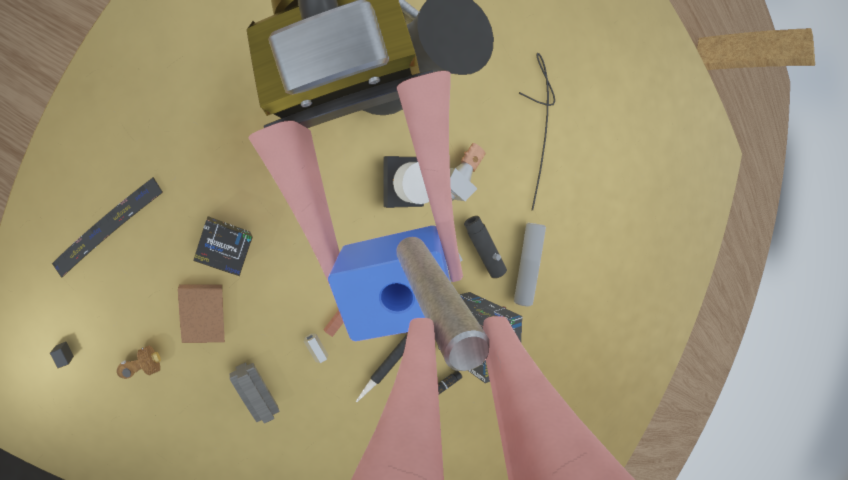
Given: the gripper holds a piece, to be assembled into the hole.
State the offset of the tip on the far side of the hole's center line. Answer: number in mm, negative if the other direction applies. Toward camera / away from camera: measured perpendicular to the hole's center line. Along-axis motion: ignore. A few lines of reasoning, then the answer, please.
Tip at (410, 250), hole at (396, 298)
Gap along the axis ≈ 9.6 mm
Pushed straight in, it lands at (411, 241)
Its miss has a component of 58.2 px closer to the camera
Scale that way ≈ 2.13 px/mm
Offset = 58.2 / 2.13 = 27.3 mm
Answer: -27.3
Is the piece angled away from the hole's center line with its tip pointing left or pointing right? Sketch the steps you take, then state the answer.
Tip at (410, 250)
50 mm back along its center line: (446, 312)
If it were straight, that would be at (406, 319)
The difference has a component of 38.5 px right
At about 3.63 px/mm, that's 38.5 / 3.63 = 10.6 mm
Its back end leans asin(10.6 / 50) = 12° that way, so its tip points left
Answer: Left
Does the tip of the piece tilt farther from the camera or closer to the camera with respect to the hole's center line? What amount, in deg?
Farther, 3°
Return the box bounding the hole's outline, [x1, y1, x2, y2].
[380, 284, 412, 312]
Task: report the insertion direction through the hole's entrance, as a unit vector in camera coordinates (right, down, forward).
[-0.01, -0.35, 0.93]
